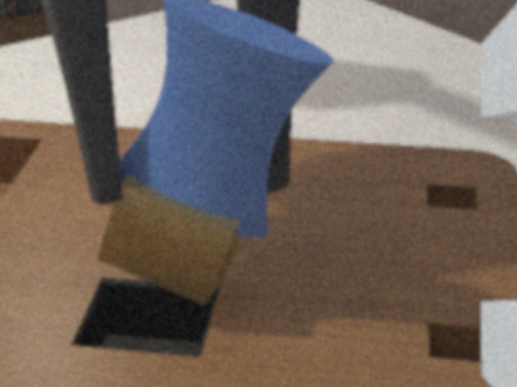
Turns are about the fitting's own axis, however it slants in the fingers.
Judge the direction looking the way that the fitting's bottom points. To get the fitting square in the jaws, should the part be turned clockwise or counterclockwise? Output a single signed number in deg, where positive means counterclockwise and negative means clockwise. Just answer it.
30
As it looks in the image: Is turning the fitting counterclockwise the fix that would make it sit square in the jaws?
yes
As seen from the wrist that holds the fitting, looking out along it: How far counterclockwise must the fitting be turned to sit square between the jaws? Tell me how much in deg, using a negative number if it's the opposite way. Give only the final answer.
30
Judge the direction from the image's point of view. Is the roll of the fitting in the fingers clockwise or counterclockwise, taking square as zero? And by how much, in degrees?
clockwise, 30°
